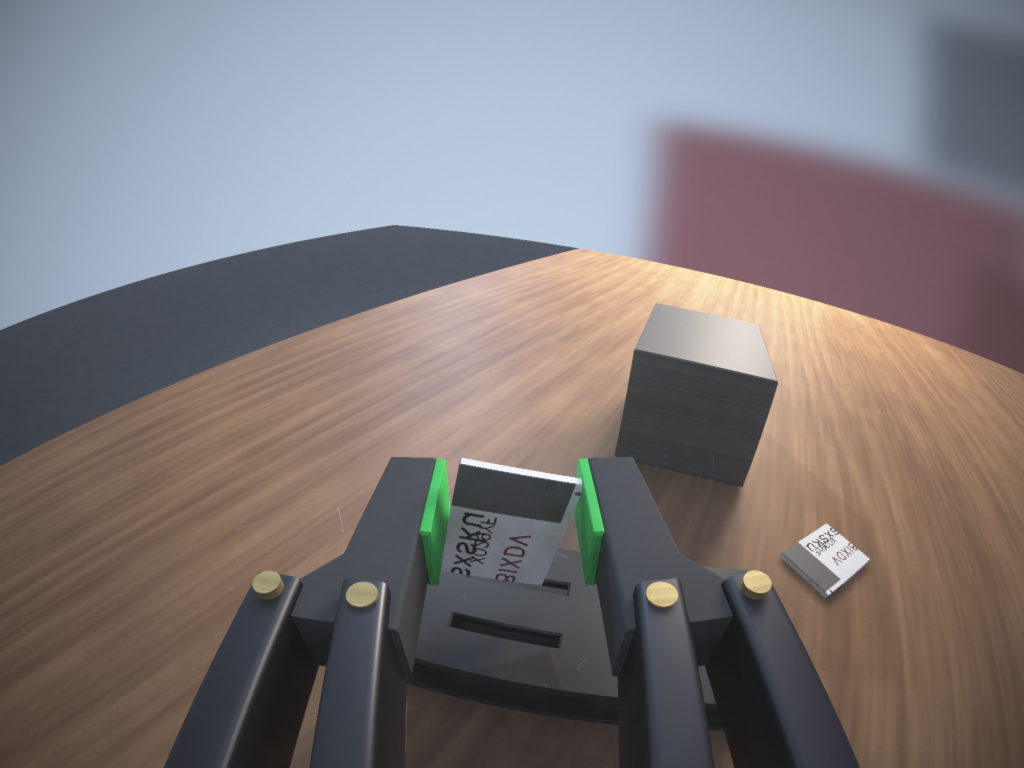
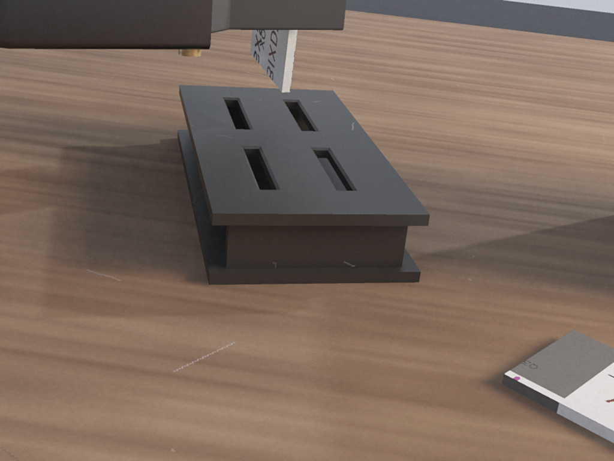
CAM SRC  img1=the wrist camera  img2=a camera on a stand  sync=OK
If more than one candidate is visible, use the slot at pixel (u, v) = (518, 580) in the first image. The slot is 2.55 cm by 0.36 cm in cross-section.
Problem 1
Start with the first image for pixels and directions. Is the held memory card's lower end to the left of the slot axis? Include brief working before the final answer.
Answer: Leading end at (490, 575), slot at (518, 580)
Gap along the axis ≈ 9.3 mm
Pushed straight in, it lands at (489, 599)
Its miss has a component of 27.2 px to the left
Scale that way ≈ 4.03 px/mm
Offset = 27.2 / 4.03 = 6.7 mm
So: yes
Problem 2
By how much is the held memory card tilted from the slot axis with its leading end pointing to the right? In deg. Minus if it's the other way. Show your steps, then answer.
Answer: Leading end at (490, 575)
30 mm back along its center line: (520, 479)
If it were straight, that would be at (495, 473)
The difference has a component of 25.8 px to the right
At about 5.25 px/mm, that's 25.8 / 5.25 = 4.9 mm
Its rear end leans asin(4.9 / 30) = 9° that way, so its leading end points to the left
So: -9
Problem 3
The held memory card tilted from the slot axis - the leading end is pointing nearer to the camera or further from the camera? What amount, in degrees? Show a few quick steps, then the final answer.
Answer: Leading end at (490, 575)
30 mm back along its center line: (520, 479)
If it were straight, that would be at (495, 473)
The difference has a component of 2.6 px nearer to the camera
At about 3.17 px/mm, that's 2.6 / 3.17 = 0.8 mm
Its rear end leans asin(0.8 / 30) = 2° that way, so its leading end points further from the camera
So: further, 2 deg
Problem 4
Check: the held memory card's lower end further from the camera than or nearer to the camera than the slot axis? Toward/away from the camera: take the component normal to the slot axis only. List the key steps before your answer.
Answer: The first image: leading end at (490, 575), slot at (518, 580)
The second image: leading end at (269, 72), slot at (299, 114)
Let g be the gap along the axis, d the offset away from the first image's camera, and s the offset to the right in the first image
s ≈ -6.7 mm
In the first image it looks 0.5 mm out along the axis: 0.64 g + 0.76 d + 0.03 s = 0.5
In the second image it looks 9.9 mm out along the axis: 0.96 g + 0.11 d - 0.27 s = 9.9
Solving: g = 9.2 mm, d = -6.8 mm
So: nearer
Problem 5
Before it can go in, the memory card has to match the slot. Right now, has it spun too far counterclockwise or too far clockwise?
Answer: counterclockwise
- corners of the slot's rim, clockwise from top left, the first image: (471, 566), (568, 584), (567, 594), (468, 575)
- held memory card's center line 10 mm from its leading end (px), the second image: (273, 35)
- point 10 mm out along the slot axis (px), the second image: (303, 76)
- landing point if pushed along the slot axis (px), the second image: (266, 107)
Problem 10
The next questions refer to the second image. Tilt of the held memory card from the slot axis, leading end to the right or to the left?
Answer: left
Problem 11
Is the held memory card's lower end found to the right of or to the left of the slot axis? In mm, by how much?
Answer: left, 8.8 mm
